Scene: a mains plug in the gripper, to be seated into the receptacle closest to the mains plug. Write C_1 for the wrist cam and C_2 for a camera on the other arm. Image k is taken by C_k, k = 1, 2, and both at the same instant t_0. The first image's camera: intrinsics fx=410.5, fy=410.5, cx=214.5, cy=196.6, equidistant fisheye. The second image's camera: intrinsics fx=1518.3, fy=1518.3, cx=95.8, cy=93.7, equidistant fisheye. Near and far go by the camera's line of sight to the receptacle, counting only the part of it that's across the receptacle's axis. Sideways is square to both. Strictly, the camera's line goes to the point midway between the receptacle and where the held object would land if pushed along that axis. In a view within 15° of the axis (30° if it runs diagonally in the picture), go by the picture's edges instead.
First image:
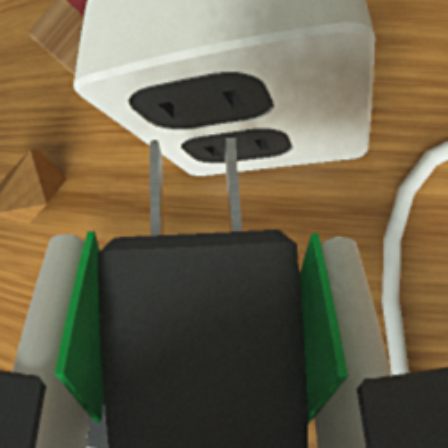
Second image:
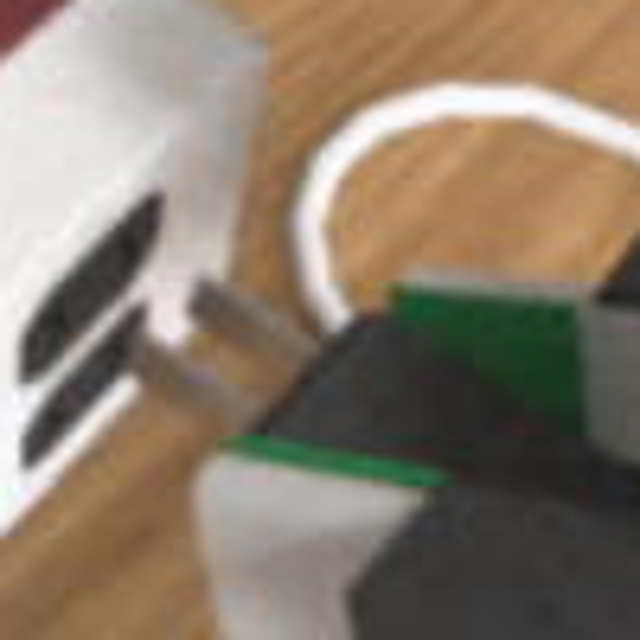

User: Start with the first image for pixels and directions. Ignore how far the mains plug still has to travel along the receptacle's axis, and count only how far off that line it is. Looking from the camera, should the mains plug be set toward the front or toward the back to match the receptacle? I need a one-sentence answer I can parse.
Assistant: It should be set toward the back.

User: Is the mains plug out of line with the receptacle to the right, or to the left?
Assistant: left

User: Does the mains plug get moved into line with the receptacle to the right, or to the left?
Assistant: right

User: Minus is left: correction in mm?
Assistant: 1.8 mm

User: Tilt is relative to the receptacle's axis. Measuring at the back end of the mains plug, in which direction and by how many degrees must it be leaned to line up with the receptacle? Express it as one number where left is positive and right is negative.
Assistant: +2°

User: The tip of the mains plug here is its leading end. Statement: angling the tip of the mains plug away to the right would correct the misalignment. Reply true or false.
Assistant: true

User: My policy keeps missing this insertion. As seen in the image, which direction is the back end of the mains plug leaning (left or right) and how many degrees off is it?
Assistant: Right, 2 degrees

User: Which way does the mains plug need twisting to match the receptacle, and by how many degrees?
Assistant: Counterclockwise, 20°

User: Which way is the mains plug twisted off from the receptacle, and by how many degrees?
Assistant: Clockwise, 20°

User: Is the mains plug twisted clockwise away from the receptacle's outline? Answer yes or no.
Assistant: Yes
